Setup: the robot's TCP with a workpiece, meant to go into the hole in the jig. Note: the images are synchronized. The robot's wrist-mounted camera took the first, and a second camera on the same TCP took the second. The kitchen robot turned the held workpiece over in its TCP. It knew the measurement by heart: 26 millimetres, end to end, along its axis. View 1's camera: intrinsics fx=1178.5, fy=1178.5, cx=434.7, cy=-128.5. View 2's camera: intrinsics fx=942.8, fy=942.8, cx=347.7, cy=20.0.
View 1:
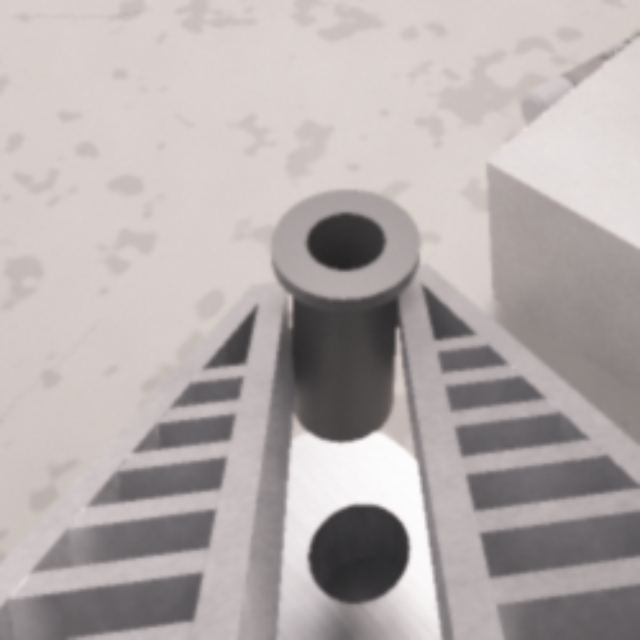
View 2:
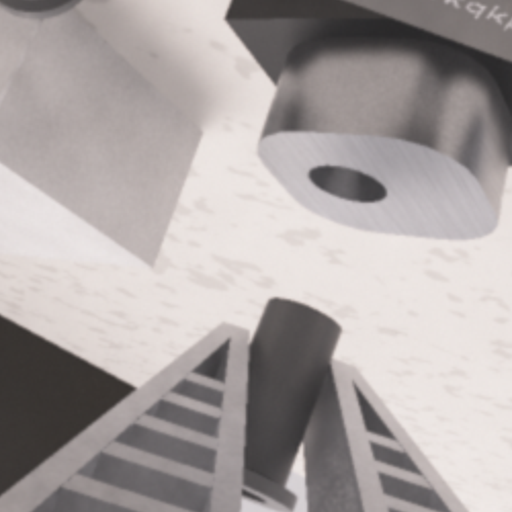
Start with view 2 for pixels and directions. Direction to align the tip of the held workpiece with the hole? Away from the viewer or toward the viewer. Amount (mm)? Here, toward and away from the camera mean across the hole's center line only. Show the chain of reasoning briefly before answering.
View 2: leading end at [304, 316], hole at [347, 184]
View 1: leading end at [343, 398], hole at [359, 551]
Let g be the gap along the axis, d the offset away from view 2's camera, and s the offset to the right in view 2
s ≈ -1.0 mm
In view 2 it looks 20.8 mm out along the axis: 0.93 g + 0.38 d = 20.8
In view 1 it looks 16.2 mm out along the axis: 0.55 g + 0.84 d - 0.06 s = 16.2
Solving: g = 19.8 mm, d = 6.2 mm
=> Toward, 6.2 mm

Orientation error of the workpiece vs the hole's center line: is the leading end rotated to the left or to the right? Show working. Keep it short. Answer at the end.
Leading end at [304, 316]
20 mm back along its center line: [252, 449]
If it were straight, that would be at [266, 454]
The difference has a component of 14.6 px to the left
At about 7.06 px/mm, that's 14.6 / 7.06 = 2.1 mm
Its back end leans asin(2.1 / 20) = 6° that way, so its leading end points to the right
=> Right

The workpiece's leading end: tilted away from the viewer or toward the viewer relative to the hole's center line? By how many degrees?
Away, 1°

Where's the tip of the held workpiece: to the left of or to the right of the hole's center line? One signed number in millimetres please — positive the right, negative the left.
-1.0

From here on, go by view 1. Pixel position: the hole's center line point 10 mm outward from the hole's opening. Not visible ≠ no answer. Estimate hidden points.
[352, 500]

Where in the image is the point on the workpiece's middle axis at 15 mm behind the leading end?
[344, 309]

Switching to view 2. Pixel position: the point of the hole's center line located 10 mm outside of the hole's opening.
[331, 243]

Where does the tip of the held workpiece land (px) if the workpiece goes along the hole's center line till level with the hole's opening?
[337, 197]

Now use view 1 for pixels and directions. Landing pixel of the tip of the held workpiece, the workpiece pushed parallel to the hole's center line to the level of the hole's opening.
[357, 503]

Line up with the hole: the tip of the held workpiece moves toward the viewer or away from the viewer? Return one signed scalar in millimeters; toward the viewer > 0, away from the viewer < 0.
+6.4

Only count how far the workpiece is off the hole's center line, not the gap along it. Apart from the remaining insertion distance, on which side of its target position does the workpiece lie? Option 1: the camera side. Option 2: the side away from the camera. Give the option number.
2
